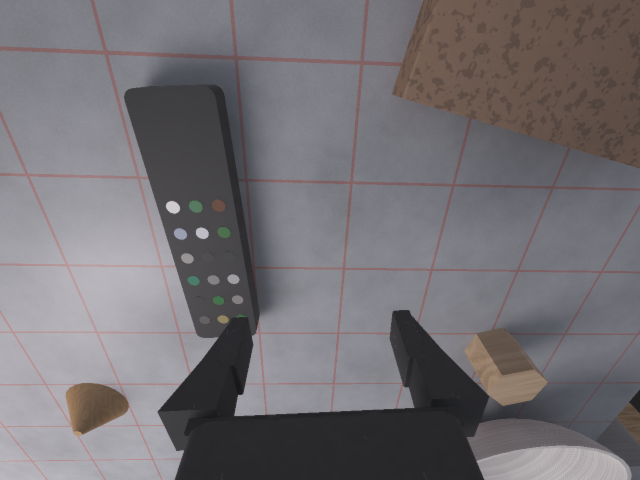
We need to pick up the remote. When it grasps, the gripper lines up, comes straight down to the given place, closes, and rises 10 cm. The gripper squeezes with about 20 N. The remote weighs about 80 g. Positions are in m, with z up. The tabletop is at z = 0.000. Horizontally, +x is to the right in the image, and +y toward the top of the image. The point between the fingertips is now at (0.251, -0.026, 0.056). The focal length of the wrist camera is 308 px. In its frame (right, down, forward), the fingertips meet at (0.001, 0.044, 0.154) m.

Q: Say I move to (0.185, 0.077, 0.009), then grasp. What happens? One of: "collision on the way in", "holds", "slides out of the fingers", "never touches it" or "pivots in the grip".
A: holds

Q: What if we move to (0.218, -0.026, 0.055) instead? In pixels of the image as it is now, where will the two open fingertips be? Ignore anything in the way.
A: (185, 331) and (324, 325)

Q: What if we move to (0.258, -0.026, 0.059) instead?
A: (263, 335) and (404, 329)
